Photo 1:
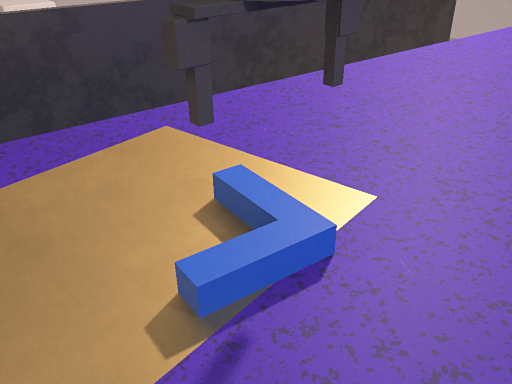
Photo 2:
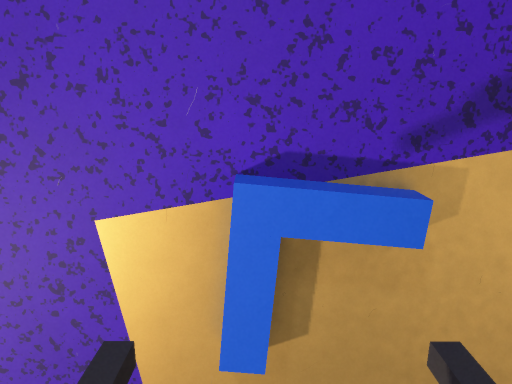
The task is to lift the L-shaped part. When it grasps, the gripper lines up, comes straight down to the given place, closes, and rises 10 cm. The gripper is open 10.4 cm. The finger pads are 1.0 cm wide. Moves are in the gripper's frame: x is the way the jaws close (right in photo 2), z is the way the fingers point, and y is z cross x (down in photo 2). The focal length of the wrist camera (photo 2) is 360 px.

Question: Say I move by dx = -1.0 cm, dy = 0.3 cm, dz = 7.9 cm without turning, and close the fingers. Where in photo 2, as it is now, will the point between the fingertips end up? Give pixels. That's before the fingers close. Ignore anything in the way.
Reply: (253, 263)

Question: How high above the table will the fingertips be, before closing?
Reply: 3.0 cm

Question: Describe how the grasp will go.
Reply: The fingers miss it, and close on air.

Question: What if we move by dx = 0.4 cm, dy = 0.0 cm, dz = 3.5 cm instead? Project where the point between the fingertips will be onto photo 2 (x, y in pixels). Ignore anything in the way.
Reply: (286, 300)

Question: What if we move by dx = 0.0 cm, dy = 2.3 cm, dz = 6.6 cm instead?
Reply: (272, 308)
